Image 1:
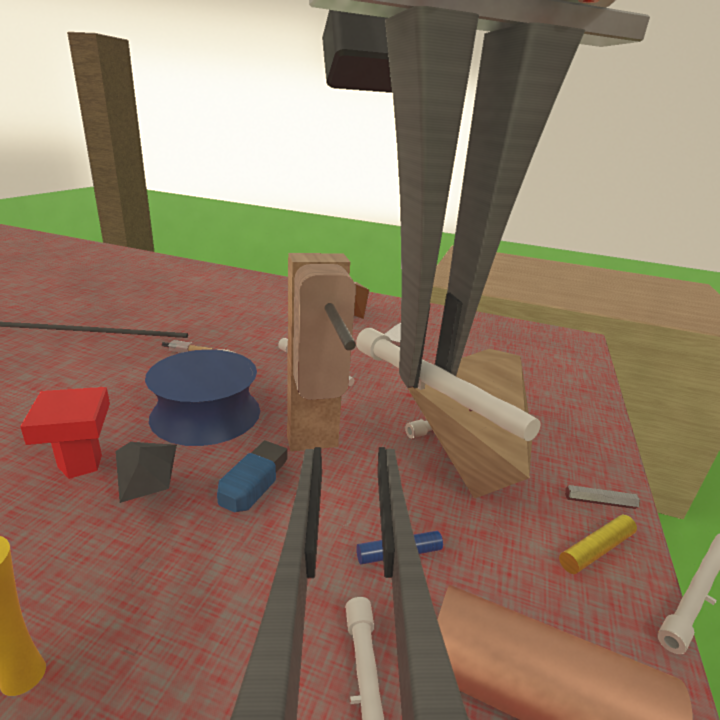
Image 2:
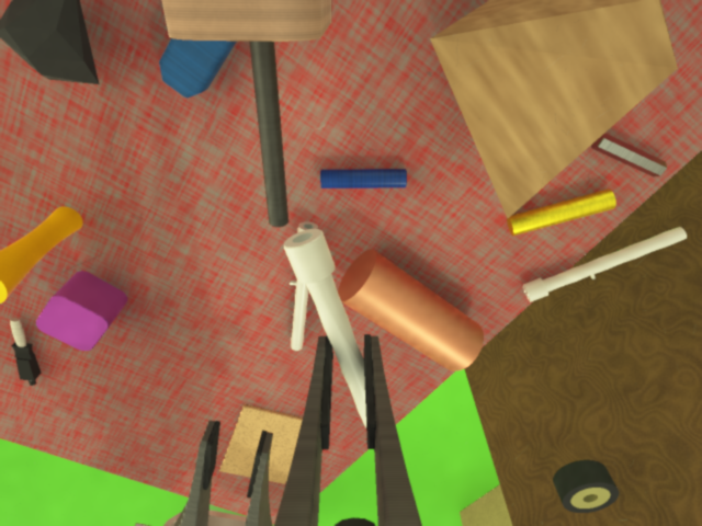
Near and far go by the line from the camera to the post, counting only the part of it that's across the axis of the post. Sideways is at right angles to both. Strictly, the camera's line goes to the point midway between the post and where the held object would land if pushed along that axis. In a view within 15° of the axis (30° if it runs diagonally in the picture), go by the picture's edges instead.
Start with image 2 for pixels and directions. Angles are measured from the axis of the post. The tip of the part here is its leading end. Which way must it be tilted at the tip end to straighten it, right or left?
right

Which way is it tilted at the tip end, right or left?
left

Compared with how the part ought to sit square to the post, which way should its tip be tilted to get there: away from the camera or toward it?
Toward it

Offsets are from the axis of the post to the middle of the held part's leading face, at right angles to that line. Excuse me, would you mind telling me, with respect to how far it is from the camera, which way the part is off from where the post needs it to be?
Too near the camera

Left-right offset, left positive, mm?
-5.6 mm
